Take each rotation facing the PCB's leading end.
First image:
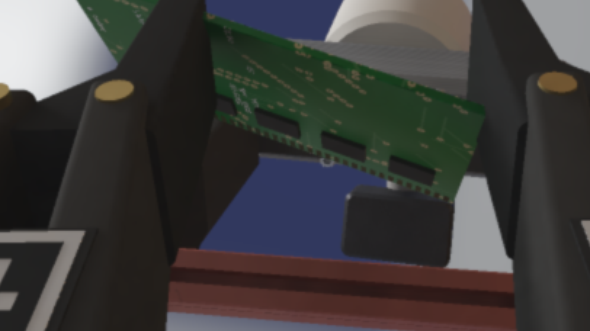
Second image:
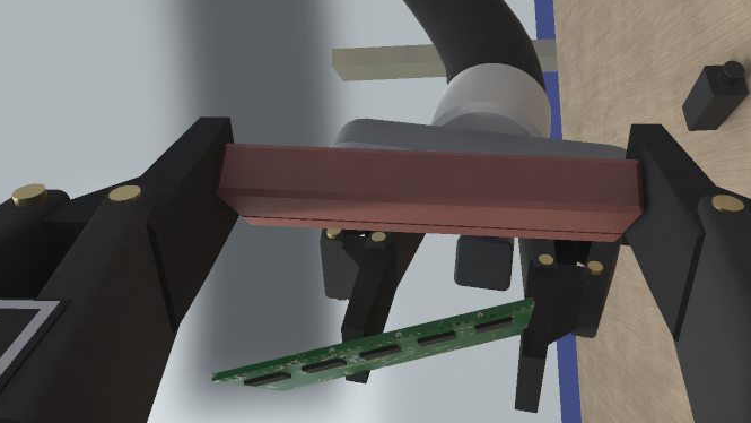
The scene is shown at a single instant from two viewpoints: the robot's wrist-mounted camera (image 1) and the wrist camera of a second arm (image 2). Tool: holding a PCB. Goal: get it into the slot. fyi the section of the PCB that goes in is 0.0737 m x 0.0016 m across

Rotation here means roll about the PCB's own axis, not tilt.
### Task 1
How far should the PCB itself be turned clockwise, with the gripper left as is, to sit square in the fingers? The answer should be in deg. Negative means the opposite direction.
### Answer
21
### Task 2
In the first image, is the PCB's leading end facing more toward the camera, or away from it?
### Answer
away
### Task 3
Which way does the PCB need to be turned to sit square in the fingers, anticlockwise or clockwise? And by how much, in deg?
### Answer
21 deg clockwise
